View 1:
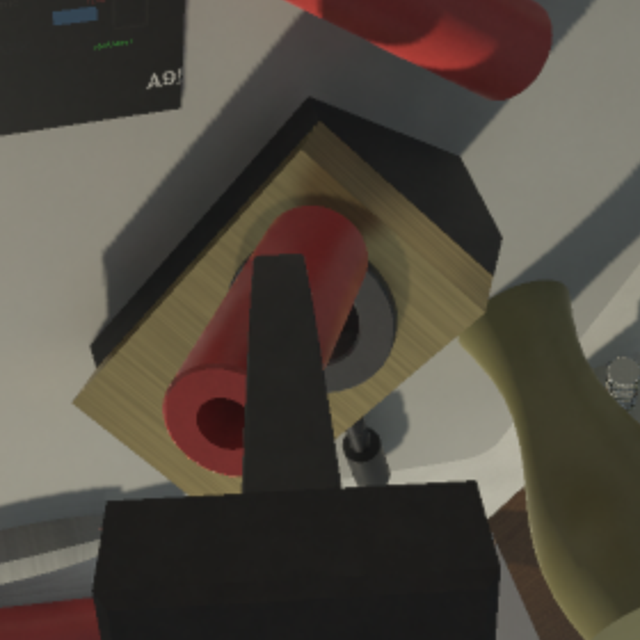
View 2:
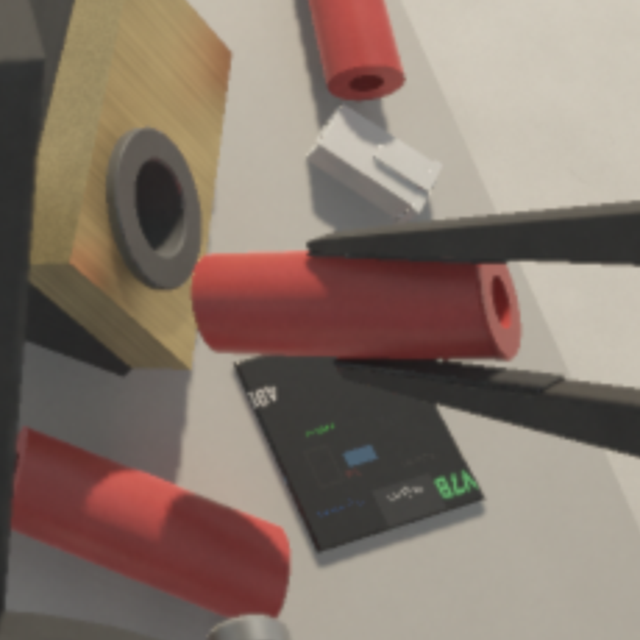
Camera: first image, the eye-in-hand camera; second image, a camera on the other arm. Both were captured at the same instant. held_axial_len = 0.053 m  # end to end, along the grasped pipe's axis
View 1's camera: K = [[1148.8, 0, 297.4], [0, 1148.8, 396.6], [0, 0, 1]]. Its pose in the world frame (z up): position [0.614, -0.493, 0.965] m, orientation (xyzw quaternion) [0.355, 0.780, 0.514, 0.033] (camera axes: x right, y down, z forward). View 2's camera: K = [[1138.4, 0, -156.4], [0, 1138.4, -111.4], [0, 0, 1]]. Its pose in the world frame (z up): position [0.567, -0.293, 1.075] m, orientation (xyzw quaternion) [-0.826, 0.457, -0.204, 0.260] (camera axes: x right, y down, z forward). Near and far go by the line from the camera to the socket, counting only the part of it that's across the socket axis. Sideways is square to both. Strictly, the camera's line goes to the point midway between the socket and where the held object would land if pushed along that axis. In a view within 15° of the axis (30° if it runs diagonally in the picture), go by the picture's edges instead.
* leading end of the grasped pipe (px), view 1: [315, 255]
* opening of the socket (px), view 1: [309, 321]
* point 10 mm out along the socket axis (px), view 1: [296, 348]
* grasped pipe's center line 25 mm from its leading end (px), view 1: [278, 324]
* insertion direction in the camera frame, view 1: [0.24, -0.55, 0.80]
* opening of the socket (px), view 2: [161, 206]
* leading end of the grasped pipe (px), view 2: [215, 303]
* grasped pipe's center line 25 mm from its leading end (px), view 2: [337, 302]
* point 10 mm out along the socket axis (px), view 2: [204, 203]
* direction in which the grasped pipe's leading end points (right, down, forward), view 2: [-0.70, 0.25, 0.67]
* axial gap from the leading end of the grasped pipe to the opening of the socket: 9.4 mm
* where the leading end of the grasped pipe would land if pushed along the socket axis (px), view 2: [174, 304]
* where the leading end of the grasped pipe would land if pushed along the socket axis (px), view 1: [326, 232]

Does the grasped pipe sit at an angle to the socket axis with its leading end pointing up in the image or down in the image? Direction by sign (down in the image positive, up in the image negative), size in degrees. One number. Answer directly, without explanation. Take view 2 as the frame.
-1

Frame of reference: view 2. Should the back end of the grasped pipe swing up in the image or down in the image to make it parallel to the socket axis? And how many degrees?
1° up

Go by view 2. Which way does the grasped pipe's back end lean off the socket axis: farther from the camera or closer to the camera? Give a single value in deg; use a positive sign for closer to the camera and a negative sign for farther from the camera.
0
